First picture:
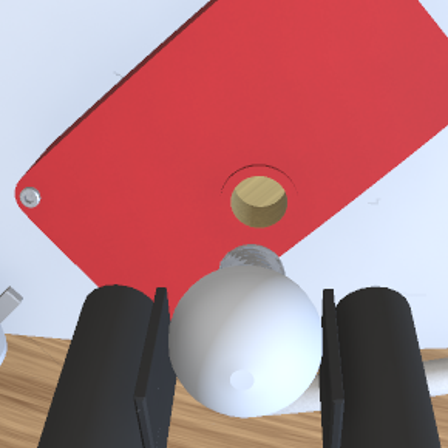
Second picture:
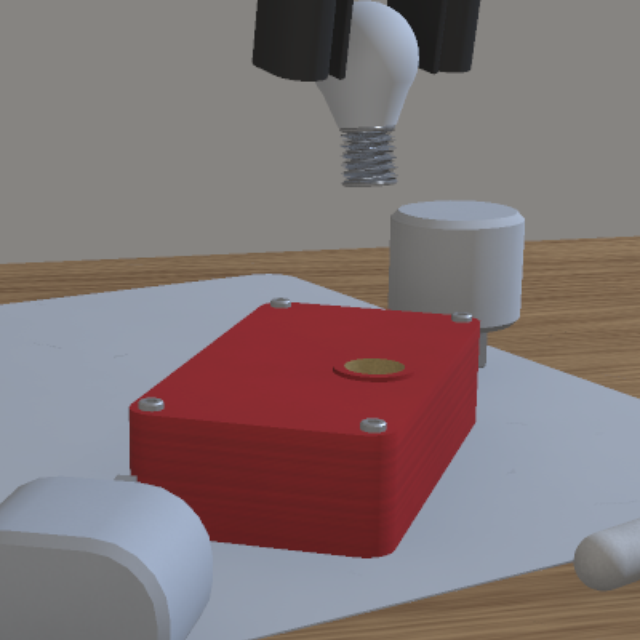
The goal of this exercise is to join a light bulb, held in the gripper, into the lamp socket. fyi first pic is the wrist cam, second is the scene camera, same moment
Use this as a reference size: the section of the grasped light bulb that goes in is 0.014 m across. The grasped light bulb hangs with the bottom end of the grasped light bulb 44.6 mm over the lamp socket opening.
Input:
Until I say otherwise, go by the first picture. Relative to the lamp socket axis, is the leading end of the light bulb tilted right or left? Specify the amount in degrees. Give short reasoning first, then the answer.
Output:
Leading end at (252, 273)
30 mm back along its center line: (245, 341)
If it were straight, that would be at (246, 358)
The difference has a component of 2.1 px left
At about 5.93 px/mm, that's 2.1 / 5.93 = 0.4 mm
Its rear end leans asin(0.4 / 30) = 1° that way, so its leading end points right
Answer: Right, 1°
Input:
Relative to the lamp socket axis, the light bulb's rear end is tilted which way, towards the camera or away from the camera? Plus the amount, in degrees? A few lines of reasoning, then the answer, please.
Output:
If it were straight, the light bulb would be seen about 29° from end-on
It's seen about 23° from end-on
Its rear end leans 29 - 23 = 6° towards the camera, so its leading end points away from the camera
Answer: Towards, 6°
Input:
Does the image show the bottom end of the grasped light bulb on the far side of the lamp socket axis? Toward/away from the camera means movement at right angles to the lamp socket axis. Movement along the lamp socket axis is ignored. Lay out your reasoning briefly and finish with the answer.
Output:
The first picture: leading end at (252, 273), lamp socket at (259, 202)
The second picture: leading end at (369, 184), lamp socket at (374, 366)
Let g be the gap along the axis, d the offset away from the first picture's camera, and s the offset to the right in the first picture
s ≈ -0.7 mm
In the first picture it looks 14.9 mm out along the axis: 0.4 g + 0.92 d = 14.9
In the second picture it looks 43.7 mm out along the axis: 0.97 g - 0.22 d + 0.14 s = 43.7
Solving: g = 44.4 mm, d = -3.1 mm
Answer: No
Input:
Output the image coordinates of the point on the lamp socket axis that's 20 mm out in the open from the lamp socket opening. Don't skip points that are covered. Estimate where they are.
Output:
(257, 235)
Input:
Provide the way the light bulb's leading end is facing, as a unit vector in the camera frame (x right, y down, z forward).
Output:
[0.00, -0.15, 0.99]
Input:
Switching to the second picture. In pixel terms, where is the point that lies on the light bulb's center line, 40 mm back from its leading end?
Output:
(362, 14)
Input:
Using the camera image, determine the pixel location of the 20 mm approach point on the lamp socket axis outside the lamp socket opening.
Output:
(376, 287)
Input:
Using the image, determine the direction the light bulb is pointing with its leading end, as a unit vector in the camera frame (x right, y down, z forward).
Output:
[0.05, 0.97, 0.22]
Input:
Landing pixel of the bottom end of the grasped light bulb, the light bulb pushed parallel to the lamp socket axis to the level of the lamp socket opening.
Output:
(365, 363)
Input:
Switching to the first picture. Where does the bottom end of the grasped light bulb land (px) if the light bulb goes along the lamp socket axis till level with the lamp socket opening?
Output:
(257, 190)
